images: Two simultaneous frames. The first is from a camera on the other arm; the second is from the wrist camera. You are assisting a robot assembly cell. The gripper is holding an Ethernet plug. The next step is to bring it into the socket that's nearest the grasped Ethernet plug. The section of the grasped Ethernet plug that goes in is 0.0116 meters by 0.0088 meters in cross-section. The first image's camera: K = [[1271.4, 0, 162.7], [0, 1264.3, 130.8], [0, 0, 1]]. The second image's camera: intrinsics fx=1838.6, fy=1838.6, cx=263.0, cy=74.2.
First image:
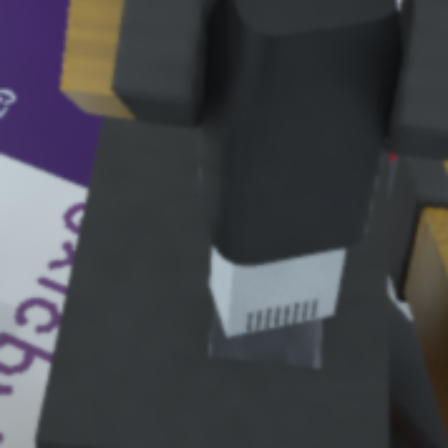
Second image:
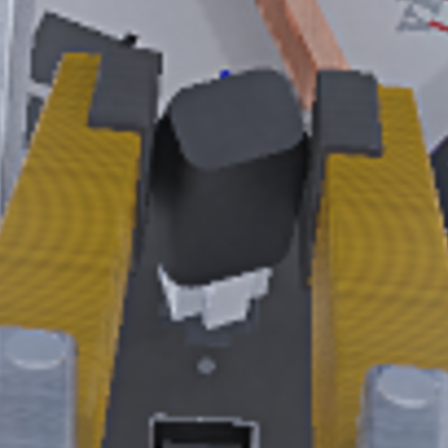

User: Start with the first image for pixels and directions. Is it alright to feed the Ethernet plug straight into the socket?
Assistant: Not yet. Roll the Ethernet plug 21 degrees clockwise, as seen from its top. Then slide it straight in.
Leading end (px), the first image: [271, 301]
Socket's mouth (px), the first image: [266, 335]
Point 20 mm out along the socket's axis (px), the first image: [280, 221]
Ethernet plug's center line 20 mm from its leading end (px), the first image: [286, 181]
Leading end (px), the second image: [211, 283]
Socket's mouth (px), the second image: [209, 302]
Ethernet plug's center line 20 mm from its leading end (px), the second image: [221, 216]
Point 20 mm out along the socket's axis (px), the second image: [218, 239]
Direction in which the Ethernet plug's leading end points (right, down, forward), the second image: [-0.08, 0.48, 0.87]
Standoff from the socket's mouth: 6.3 mm
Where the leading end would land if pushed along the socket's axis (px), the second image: [209, 302]
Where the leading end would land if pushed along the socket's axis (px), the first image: [266, 335]
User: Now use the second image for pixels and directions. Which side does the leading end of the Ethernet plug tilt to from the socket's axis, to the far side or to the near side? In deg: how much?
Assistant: 0 degrees
